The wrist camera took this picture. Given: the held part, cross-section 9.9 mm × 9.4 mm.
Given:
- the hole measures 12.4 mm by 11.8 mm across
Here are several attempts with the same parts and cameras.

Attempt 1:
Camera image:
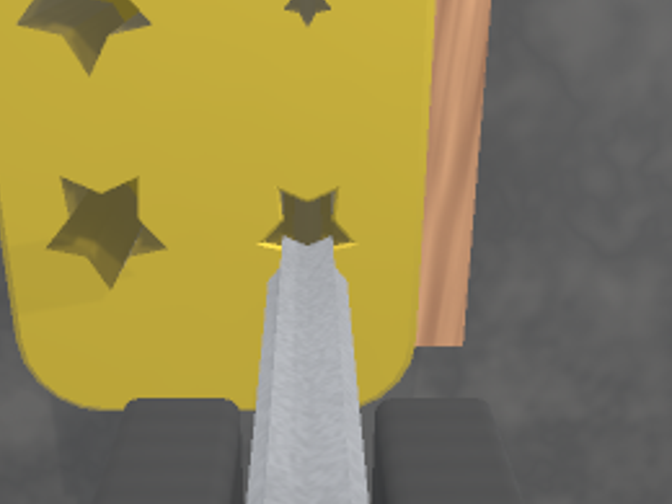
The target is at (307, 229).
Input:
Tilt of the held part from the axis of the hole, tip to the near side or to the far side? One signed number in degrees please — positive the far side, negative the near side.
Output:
0.0
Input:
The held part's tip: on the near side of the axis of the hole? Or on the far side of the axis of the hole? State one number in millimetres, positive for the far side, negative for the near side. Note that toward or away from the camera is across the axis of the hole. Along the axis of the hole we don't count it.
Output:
0.0
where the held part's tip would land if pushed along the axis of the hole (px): (307, 229)

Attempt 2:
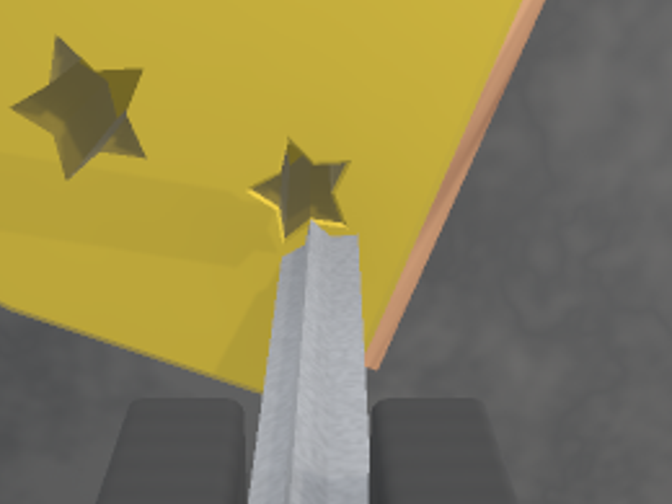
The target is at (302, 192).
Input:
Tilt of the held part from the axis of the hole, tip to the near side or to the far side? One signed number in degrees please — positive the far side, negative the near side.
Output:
-1.2
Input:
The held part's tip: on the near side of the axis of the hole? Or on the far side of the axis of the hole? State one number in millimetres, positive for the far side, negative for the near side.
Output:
6.7
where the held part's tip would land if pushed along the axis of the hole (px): (322, 243)

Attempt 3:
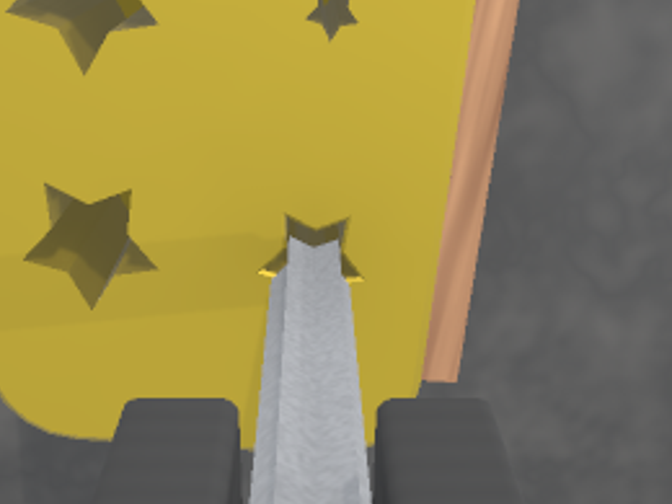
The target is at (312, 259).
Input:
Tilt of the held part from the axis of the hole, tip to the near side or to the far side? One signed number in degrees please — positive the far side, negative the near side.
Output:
0.1
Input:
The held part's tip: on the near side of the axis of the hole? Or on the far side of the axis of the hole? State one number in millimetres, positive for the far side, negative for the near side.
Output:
0.4
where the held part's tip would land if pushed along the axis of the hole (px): (311, 262)

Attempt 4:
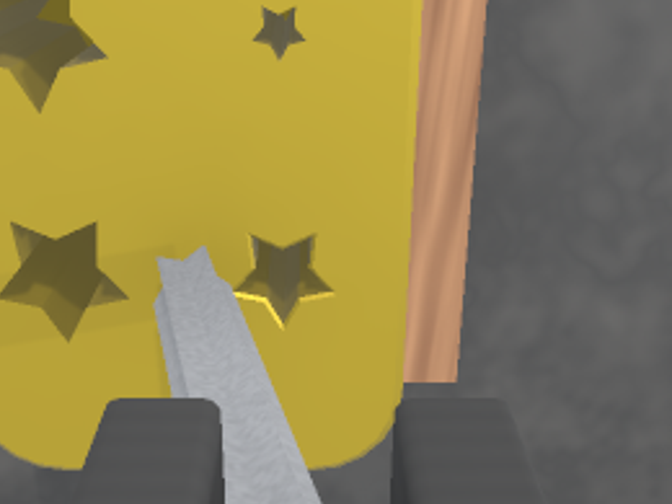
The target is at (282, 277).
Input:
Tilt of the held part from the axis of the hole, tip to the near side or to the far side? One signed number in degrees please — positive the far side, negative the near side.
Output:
3.6
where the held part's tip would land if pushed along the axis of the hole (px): (191, 274)

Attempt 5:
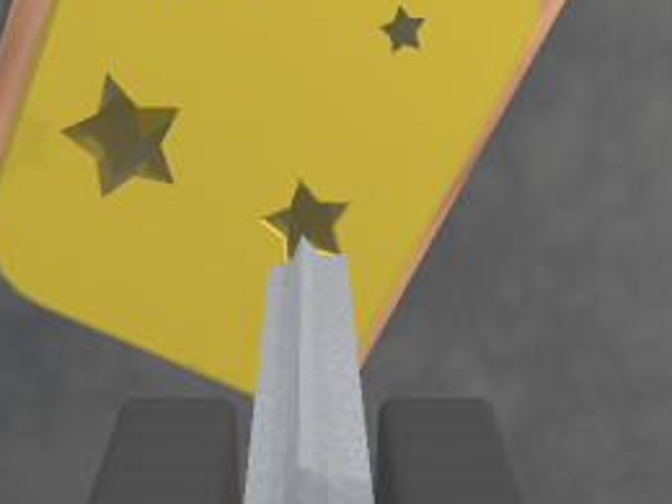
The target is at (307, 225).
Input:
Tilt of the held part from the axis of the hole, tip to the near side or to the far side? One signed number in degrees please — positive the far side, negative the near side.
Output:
0.4
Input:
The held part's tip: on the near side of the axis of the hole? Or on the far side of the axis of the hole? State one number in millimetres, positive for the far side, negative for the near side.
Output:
-0.5
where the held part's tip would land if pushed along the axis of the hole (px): (309, 222)

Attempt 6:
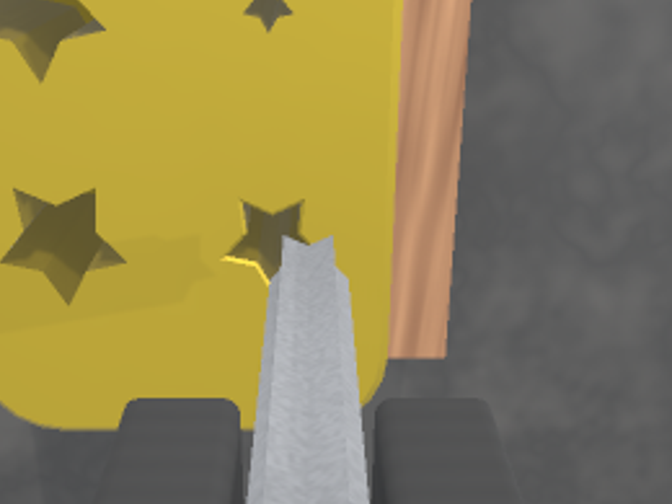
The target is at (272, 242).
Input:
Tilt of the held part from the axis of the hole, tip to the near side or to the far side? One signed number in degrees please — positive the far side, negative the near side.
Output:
-0.1
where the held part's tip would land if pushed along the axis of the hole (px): (308, 243)

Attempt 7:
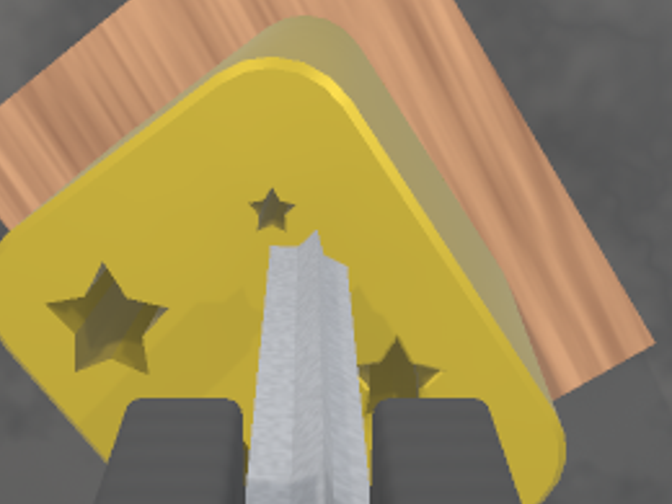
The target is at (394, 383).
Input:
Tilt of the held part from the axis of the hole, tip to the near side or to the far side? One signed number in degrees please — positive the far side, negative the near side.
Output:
-2.0
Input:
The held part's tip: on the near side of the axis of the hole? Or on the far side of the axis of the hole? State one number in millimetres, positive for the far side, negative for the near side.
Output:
-18.5
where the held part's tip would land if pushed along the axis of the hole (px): (309, 250)
